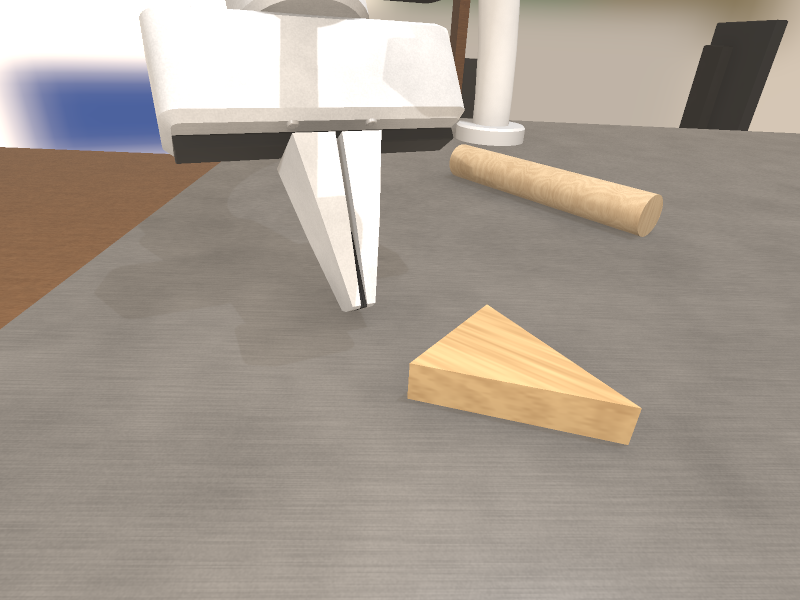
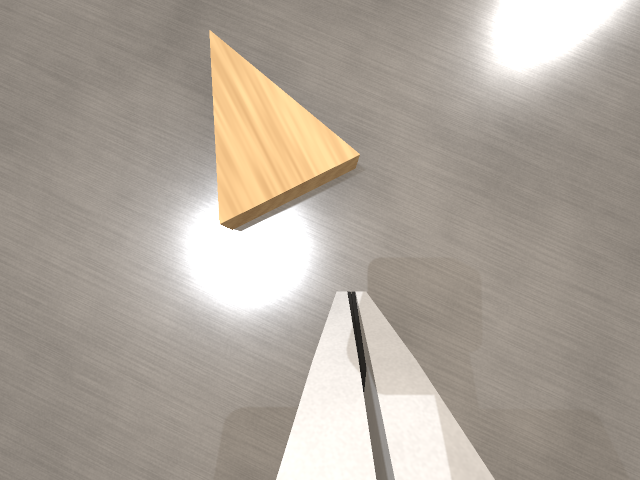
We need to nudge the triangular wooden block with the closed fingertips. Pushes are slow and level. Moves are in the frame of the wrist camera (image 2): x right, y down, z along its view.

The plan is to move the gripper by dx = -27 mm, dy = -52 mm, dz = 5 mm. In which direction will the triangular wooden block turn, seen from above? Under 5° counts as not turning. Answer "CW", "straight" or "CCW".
straight
